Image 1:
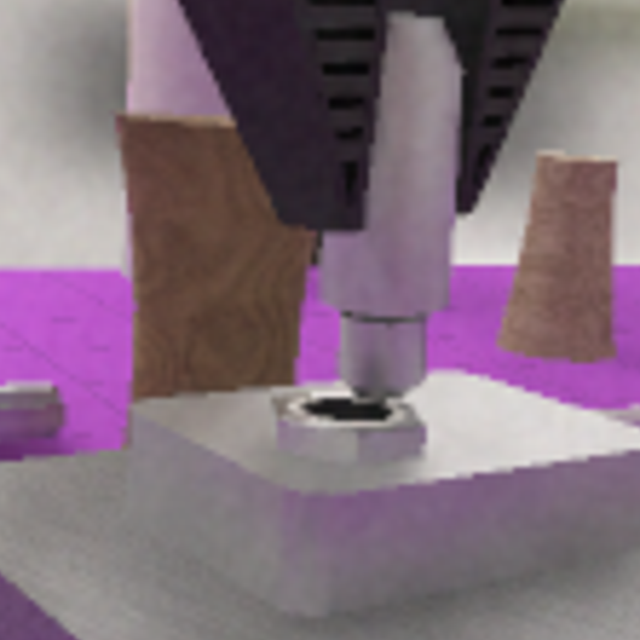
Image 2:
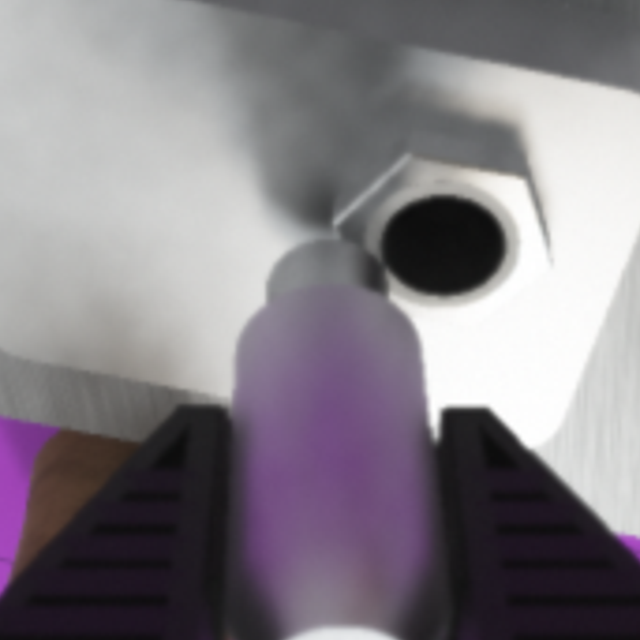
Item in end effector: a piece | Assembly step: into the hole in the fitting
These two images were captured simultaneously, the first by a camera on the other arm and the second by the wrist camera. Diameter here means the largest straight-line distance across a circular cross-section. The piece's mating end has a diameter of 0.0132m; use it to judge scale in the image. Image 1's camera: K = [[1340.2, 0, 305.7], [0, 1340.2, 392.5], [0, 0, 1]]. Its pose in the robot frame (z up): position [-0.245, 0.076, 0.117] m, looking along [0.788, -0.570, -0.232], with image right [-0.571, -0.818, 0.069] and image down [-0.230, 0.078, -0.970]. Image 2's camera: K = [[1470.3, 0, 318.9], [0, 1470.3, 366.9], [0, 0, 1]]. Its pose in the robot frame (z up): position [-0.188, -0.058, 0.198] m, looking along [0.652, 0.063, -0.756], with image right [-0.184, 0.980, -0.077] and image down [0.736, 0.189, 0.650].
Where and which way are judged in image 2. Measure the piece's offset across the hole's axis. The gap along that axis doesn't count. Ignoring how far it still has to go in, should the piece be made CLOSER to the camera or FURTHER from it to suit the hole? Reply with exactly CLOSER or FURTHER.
CLOSER
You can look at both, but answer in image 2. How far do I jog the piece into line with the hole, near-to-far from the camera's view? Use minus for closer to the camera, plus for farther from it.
-5 mm
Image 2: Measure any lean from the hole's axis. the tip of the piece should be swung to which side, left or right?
right
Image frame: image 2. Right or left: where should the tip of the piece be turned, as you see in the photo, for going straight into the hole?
right
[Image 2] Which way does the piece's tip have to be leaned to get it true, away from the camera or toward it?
Toward
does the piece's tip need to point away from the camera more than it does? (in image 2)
no
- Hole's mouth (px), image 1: (347, 410)
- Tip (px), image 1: (380, 389)
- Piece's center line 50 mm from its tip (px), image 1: (395, 50)
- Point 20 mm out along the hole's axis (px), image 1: (358, 271)
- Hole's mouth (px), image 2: (443, 246)
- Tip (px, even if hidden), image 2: (326, 279)
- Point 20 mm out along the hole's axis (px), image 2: (440, 369)
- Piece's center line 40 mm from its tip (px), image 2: (335, 547)
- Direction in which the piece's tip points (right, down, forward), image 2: [-0.02, -0.63, 0.77]
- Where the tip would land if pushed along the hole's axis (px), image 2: (327, 275)
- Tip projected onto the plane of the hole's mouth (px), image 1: (380, 393)
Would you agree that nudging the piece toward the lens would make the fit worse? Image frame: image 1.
No
